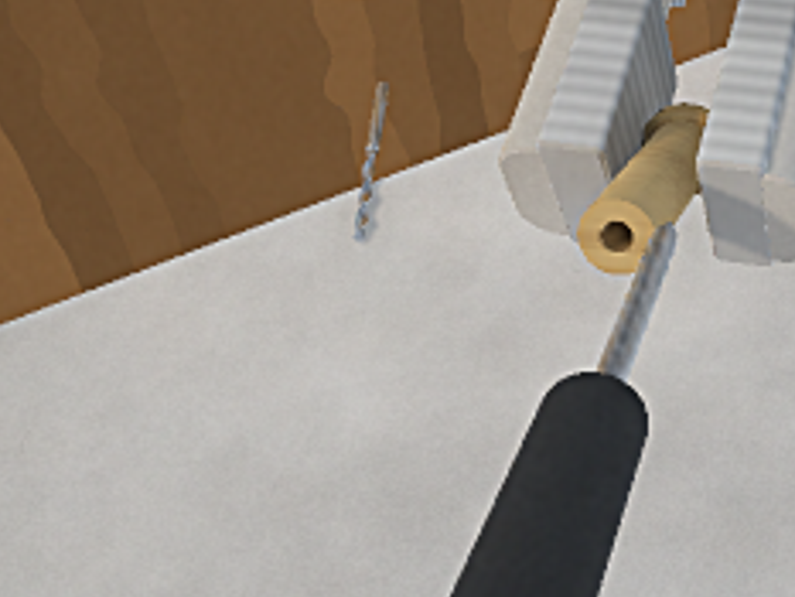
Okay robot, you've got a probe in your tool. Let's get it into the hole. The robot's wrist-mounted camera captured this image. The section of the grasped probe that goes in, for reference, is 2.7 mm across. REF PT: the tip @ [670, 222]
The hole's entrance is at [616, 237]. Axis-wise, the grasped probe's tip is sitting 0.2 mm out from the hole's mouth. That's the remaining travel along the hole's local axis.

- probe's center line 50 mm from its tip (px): [554, 521]
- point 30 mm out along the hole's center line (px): [502, 382]
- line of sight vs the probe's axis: 24°
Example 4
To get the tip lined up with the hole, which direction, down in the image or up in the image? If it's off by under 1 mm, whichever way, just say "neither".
down
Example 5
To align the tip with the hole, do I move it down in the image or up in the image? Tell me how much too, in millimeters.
down, 1.9 mm
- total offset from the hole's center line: 6.0 mm
